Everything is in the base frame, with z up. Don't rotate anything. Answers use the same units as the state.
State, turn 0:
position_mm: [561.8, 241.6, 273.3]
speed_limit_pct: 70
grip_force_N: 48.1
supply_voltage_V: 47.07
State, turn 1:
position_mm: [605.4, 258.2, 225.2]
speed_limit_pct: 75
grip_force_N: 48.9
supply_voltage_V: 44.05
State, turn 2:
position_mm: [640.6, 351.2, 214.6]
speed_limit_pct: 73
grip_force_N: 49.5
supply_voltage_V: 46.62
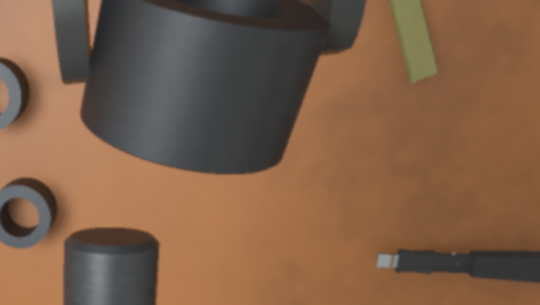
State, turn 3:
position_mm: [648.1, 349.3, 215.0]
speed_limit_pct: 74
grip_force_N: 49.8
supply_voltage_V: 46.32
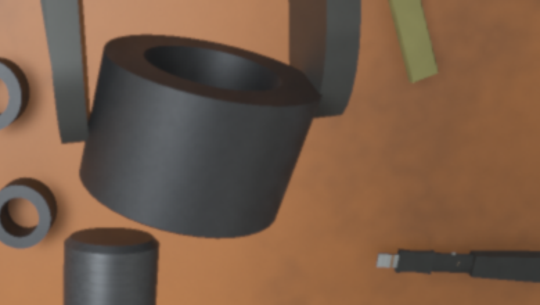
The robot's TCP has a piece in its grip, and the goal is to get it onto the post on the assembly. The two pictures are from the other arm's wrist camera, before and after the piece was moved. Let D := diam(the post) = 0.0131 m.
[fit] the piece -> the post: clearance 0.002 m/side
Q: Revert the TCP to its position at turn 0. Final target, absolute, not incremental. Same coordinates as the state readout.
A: [561.8, 241.6, 273.3]
